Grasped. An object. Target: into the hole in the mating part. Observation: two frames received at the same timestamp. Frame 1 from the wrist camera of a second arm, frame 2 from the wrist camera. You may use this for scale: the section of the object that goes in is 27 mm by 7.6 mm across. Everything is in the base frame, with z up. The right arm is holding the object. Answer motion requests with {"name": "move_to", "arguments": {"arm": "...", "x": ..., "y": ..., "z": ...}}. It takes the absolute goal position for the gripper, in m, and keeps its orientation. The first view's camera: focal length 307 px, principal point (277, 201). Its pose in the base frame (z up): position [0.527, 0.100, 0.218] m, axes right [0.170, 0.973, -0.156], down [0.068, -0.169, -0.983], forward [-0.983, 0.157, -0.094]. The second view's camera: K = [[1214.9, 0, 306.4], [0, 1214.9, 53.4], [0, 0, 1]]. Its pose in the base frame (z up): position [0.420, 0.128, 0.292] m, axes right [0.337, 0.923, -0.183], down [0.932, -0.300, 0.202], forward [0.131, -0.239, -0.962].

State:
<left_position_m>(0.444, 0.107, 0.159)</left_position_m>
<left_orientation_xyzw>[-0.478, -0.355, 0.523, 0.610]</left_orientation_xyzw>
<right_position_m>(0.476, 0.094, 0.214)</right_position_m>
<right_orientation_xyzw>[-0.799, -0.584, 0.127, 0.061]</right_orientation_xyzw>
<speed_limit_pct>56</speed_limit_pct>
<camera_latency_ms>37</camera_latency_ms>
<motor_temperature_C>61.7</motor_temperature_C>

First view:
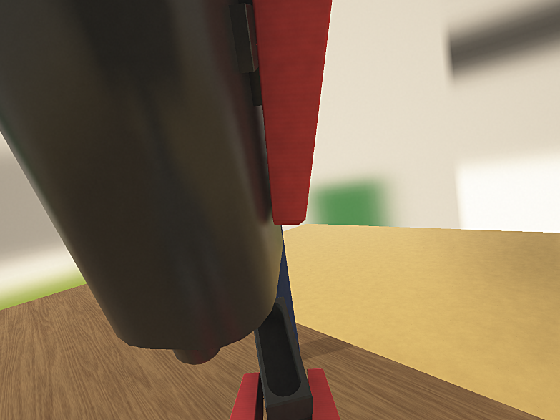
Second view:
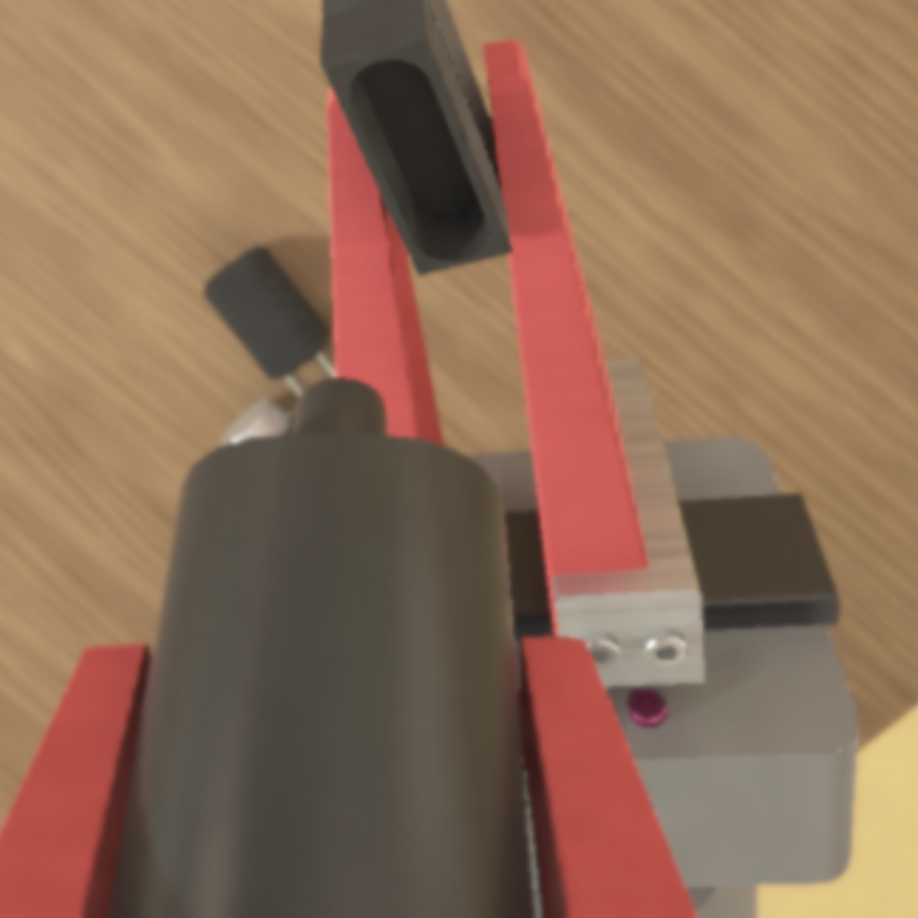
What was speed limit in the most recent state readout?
56%
